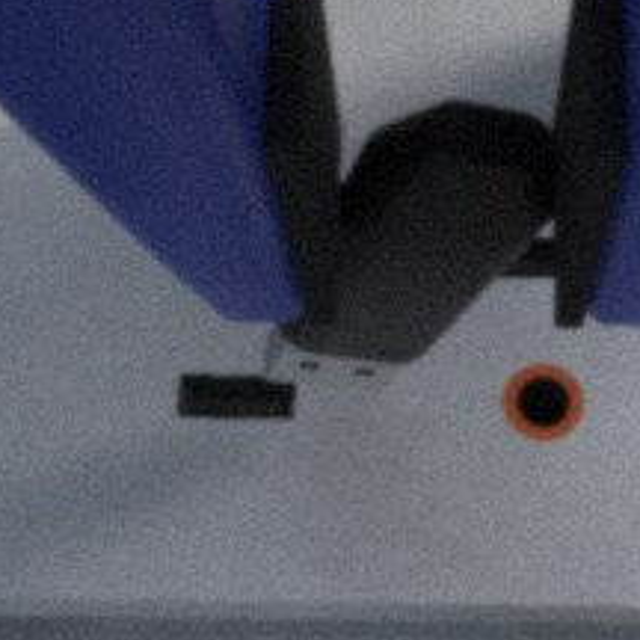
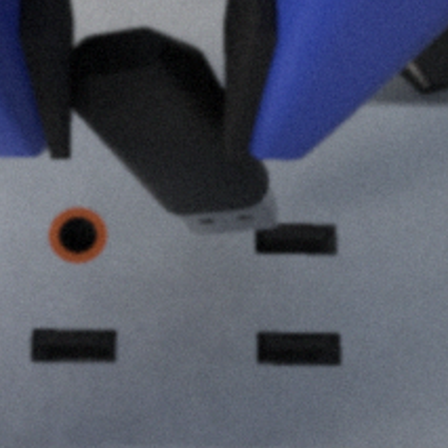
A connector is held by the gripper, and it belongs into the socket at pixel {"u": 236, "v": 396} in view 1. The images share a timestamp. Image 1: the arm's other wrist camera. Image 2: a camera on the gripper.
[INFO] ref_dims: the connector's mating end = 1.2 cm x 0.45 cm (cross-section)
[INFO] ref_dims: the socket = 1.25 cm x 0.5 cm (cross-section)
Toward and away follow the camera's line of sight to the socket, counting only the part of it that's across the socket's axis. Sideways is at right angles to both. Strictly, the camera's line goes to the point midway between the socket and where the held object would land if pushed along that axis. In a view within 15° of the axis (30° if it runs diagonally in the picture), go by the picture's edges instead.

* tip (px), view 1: (323, 365)
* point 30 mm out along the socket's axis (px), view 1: (182, 281)
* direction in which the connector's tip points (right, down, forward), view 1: [-0.35, 0.23, 0.91]
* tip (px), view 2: (235, 217)
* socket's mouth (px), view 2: (296, 238)
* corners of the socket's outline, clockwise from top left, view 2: (254, 222), (336, 223), (337, 255), (254, 254)
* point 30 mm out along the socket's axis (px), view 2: (335, 164)
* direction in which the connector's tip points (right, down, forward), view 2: [0.29, 0.26, 0.92]
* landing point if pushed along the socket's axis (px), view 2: (229, 238)
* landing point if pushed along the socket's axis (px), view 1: (331, 397)
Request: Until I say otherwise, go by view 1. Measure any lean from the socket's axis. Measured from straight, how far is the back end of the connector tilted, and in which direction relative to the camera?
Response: 8°, toward the camera
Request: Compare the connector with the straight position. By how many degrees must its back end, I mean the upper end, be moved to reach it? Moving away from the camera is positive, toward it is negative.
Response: +8°
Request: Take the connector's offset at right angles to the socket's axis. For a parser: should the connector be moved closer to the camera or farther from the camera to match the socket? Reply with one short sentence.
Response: It should be moved farther from the camera.
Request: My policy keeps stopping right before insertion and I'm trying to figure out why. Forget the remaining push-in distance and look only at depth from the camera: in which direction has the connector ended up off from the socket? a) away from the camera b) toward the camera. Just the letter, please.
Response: b
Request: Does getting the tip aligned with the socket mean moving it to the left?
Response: yes
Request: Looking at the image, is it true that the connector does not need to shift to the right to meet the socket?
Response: Yes
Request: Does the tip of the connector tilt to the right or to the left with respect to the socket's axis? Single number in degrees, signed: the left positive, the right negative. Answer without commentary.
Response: 17
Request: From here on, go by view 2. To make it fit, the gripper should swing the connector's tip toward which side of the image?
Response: Left
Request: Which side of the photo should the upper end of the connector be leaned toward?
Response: The right.
